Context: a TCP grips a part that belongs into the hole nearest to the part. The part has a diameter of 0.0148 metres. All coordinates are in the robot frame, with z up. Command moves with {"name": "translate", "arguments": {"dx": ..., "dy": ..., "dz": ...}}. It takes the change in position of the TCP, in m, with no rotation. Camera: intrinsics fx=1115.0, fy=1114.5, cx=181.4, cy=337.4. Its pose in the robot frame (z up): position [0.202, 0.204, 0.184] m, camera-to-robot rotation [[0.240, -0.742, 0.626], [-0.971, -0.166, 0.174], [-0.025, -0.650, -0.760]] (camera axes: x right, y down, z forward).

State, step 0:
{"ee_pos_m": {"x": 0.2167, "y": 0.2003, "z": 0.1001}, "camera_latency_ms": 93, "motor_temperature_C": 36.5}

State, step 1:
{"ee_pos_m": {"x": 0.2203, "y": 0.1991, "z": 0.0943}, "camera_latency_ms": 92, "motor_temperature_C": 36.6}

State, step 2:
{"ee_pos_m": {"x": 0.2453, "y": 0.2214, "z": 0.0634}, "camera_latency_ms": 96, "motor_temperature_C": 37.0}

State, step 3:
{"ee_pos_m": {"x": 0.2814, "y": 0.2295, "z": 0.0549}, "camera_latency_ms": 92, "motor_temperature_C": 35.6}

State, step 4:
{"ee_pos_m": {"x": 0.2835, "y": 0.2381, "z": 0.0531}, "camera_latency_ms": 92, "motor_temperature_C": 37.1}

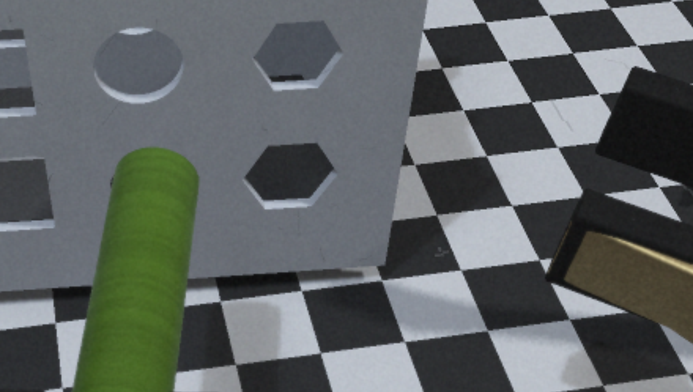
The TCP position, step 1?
{"x": 0.2203, "y": 0.1991, "z": 0.0943}
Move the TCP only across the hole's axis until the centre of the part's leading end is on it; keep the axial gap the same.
{"name": "translate", "arguments": {"dx": -0.0006, "dy": 0.0019, "dz": 0.0071}}
